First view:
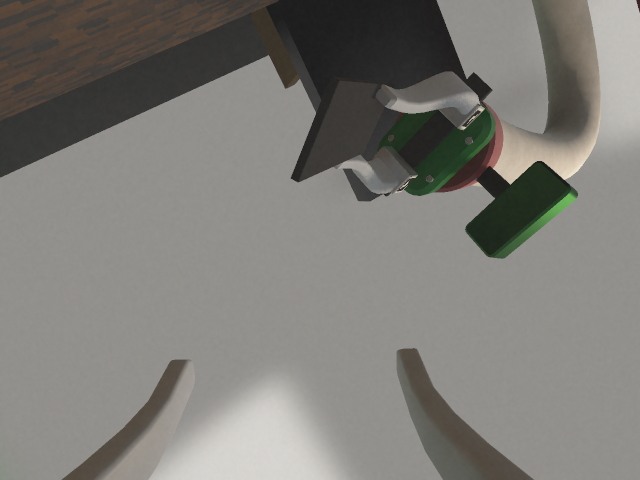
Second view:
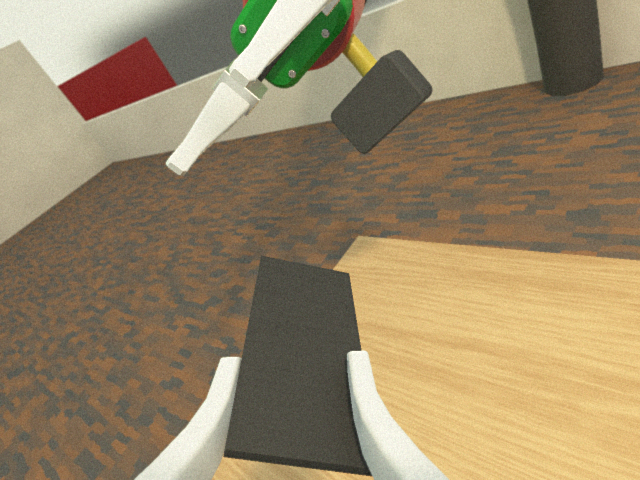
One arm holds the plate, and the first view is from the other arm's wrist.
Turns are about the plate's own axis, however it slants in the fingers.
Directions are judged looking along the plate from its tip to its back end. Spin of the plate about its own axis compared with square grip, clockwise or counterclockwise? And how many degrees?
Counterclockwise, 16.6°
